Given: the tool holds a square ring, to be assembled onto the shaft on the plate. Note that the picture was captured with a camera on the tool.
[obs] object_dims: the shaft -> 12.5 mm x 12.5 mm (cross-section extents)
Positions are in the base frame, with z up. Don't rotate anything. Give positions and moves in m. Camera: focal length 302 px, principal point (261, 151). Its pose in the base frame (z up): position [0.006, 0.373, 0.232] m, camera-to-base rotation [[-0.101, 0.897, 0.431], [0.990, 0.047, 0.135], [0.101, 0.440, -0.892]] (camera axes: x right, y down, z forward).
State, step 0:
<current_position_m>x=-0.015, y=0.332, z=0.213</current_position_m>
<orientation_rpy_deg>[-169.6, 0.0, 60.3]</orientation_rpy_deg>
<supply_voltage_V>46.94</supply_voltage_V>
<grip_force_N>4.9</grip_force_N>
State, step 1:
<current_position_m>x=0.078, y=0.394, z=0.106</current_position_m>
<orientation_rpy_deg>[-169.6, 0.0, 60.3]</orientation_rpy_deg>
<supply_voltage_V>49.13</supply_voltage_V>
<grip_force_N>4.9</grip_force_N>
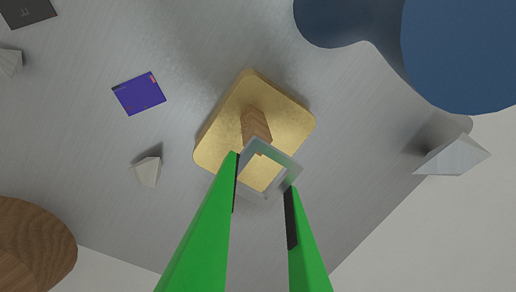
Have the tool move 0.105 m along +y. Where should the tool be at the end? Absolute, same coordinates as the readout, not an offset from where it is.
x=0.078, y=0.499, z=0.106
